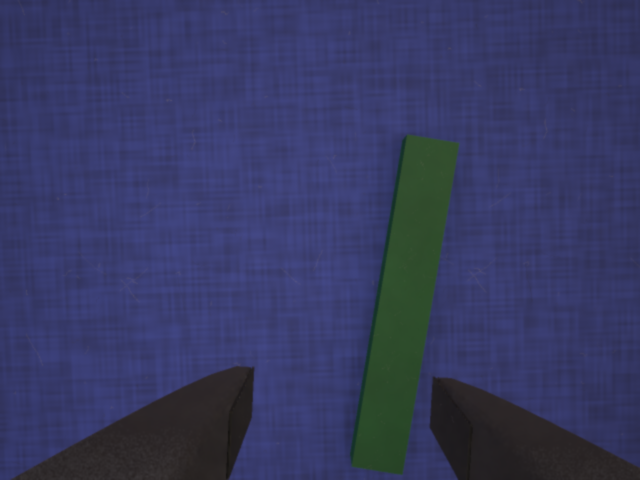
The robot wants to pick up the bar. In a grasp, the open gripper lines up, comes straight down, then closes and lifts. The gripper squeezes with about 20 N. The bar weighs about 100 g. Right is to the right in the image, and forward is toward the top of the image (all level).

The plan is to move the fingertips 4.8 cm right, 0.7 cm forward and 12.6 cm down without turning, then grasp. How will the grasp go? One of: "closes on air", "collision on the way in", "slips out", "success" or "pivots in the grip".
success

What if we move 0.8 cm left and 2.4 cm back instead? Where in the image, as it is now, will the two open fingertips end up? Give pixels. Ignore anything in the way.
(229, 462) and (406, 472)

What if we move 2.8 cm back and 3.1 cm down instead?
(267, 422) and (407, 430)
